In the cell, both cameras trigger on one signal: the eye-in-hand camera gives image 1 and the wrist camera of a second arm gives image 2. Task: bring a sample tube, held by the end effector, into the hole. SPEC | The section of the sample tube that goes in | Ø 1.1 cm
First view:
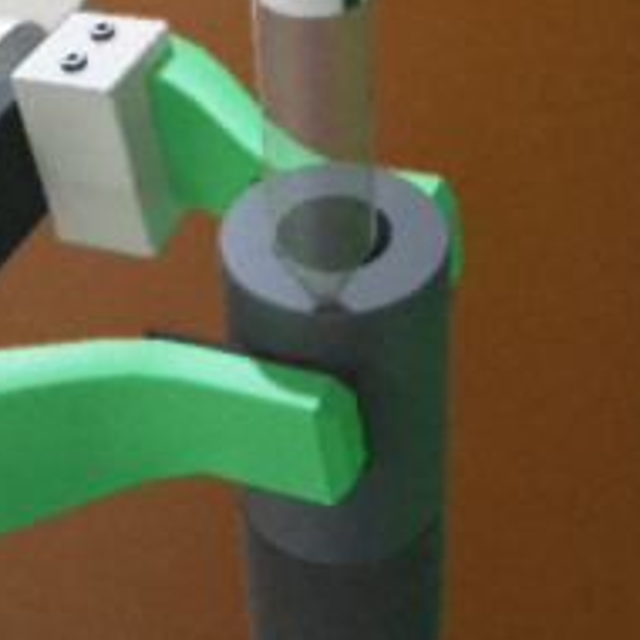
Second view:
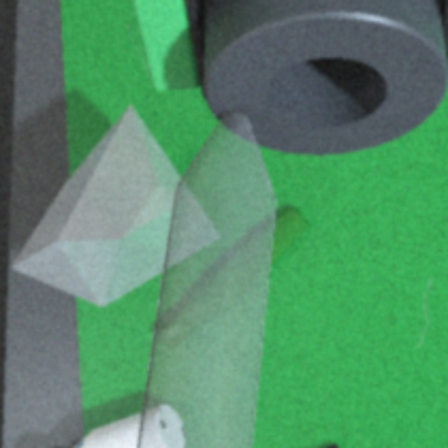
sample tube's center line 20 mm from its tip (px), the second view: [214, 284]

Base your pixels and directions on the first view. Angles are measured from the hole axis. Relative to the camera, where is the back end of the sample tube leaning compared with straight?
Toward the camera

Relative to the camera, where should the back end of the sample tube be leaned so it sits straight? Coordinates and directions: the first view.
Away from the camera
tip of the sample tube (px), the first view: [324, 296]
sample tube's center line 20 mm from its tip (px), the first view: [319, 166]

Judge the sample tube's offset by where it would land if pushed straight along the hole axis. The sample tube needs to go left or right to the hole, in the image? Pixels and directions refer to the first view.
Right

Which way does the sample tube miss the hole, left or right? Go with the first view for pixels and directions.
left
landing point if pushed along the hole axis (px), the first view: [324, 298]
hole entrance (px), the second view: [326, 94]
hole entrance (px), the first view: [334, 232]
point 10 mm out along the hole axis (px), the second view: [331, 173]
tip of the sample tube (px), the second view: [235, 117]
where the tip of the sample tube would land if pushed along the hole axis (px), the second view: [235, 115]

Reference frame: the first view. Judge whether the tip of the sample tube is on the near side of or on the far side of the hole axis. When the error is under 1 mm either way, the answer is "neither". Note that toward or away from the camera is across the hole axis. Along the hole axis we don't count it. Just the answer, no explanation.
near side

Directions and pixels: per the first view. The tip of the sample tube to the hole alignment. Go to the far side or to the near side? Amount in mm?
10.8 mm to the far side
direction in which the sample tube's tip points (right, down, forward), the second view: [0.07, -0.92, 0.40]
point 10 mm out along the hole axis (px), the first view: [332, 163]
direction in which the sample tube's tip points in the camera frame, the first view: [0.03, 0.78, 0.62]

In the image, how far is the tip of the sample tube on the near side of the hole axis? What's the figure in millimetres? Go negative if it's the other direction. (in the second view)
-3.6

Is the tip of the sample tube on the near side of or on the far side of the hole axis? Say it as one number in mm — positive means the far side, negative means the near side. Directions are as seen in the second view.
3.6
